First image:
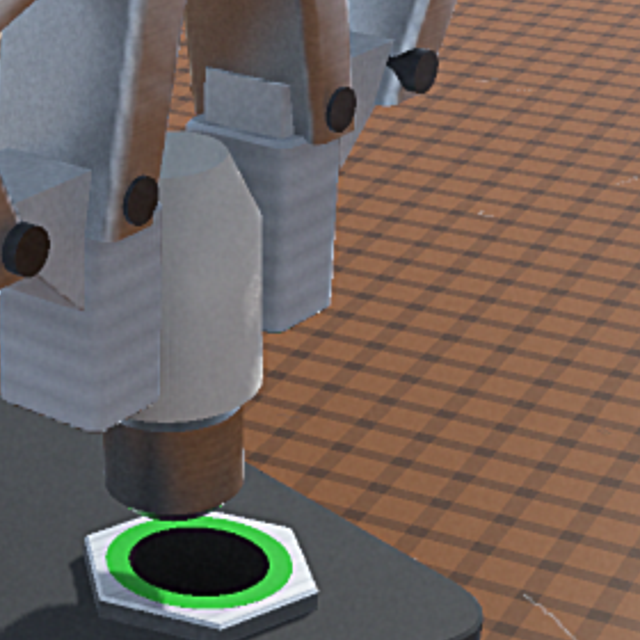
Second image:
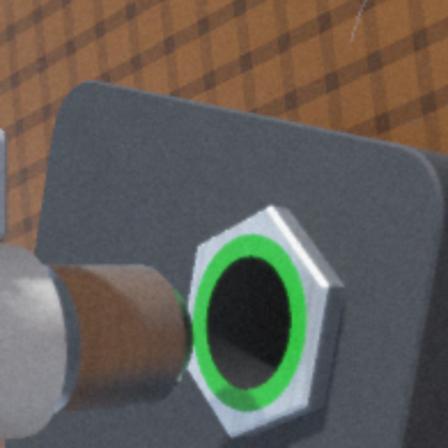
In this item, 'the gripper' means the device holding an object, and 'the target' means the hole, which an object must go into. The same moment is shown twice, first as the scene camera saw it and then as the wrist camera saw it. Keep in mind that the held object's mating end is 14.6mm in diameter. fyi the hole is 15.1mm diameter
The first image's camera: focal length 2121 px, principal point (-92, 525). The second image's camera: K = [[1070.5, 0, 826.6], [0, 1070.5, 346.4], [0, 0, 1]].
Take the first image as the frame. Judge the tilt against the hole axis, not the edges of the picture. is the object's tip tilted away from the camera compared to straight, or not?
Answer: yes

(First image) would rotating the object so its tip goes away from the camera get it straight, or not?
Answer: no

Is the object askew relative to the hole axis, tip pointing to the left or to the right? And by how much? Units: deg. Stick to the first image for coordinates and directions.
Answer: Right, 4 degrees

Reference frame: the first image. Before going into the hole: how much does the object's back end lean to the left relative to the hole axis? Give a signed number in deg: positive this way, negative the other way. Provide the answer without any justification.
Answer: 4
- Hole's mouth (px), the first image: (198, 561)
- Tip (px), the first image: (174, 496)
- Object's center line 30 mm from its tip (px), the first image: (167, 234)
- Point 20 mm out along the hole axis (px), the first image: (209, 392)
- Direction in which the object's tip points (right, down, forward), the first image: [0.09, 0.85, 0.52]
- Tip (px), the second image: (165, 334)
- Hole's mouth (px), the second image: (247, 322)
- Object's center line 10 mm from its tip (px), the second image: (61, 338)
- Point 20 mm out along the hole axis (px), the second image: (49, 313)
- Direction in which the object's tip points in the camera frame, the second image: [0.48, -0.06, 0.87]
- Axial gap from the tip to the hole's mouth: 8 mm
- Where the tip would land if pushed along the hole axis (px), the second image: (233, 336)
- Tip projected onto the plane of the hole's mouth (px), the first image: (171, 558)
